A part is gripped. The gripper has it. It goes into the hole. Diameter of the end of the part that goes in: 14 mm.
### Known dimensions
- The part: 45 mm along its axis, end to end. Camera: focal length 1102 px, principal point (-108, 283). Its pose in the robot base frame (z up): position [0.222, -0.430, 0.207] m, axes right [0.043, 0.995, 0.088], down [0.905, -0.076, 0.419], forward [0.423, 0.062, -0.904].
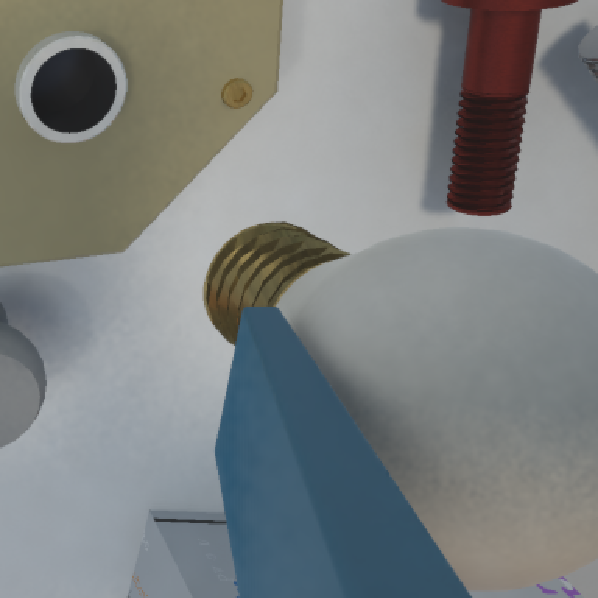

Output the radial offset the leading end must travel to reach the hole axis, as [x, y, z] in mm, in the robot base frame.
[0.5, -1.0, 0.0]
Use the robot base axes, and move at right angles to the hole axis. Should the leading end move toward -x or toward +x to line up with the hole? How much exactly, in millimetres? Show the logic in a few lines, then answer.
Move to the right ≈ -1.0 mm, along [0.04, 1.00, 0.00]
Move toward the bottom of the picture ≈ 0.5 mm, along [1.00, -0.04, 0.00]
x: -1.0 × 0.04 + 0.5 × 1.0 = 0.5 mm
Answer: 0.5 mm +x
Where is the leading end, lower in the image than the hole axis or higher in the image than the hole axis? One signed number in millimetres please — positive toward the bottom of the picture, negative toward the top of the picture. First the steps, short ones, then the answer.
Leading end at (261, 282), hole at (73, 91)
Gap along the axis ≈ 79.2 mm
Pushed straight in, it lands at (79, 88)
Its miss has a component of 3.0 px toward the top of the picture
Scale that way ≈ 5.78 px/mm
Offset = 3.0 / 5.78 = 0.5 mm
Answer: -0.5
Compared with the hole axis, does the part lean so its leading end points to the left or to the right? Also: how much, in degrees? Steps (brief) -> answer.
Leading end at (261, 282)
30 mm back along its center line: (447, 401)
If it were straight, that would be at (406, 438)
The difference has a component of 35.2 px to the right
At about 11.95 px/mm, that's 35.2 / 11.95 = 2.9 mm
Its back end leans asin(2.9 / 30) = 6° that way, so its leading end points to the left
Answer: 6° left
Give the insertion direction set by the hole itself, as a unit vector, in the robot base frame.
[0.00, 0.00, -1.00]
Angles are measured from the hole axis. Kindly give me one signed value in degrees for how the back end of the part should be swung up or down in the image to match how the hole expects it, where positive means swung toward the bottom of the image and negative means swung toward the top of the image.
+6°
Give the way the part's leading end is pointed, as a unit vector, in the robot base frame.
[0.10, -0.10, -0.99]
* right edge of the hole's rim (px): (116, 90)
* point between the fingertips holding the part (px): (423, 377)
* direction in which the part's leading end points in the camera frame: [-0.18, -0.32, 0.93]
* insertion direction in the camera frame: [-0.09, -0.42, 0.90]
